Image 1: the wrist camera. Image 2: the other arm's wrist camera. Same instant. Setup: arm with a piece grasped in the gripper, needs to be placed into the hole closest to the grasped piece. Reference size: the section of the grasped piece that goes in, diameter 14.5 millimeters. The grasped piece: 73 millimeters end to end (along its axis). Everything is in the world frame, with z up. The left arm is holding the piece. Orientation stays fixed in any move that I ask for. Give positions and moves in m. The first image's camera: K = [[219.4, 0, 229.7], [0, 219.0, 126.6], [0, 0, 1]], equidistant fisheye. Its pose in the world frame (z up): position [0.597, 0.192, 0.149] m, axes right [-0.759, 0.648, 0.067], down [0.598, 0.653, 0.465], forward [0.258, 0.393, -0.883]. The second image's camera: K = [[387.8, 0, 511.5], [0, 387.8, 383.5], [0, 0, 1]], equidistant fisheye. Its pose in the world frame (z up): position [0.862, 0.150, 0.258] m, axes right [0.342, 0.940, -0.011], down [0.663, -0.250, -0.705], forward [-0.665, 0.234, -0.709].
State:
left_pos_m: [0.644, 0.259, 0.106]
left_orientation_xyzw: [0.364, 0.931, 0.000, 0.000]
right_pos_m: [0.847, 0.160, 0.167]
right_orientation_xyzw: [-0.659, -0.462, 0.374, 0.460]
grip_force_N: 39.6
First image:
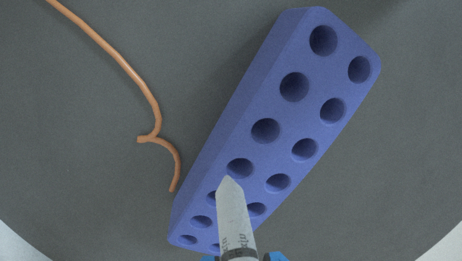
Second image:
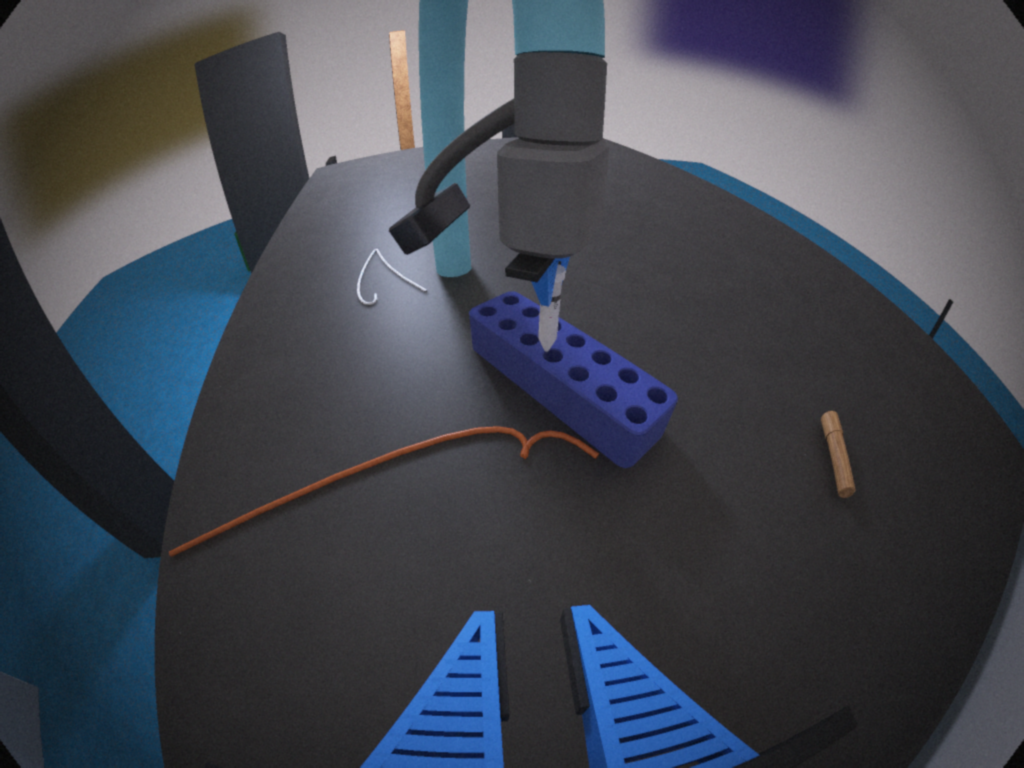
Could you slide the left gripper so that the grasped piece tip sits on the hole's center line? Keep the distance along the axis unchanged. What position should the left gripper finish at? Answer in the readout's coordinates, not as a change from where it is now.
[0.640, 0.267, 0.106]
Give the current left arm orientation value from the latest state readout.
[0.364, 0.931, 0.000, 0.000]
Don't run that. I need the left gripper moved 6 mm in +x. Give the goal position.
[0.650, 0.259, 0.106]
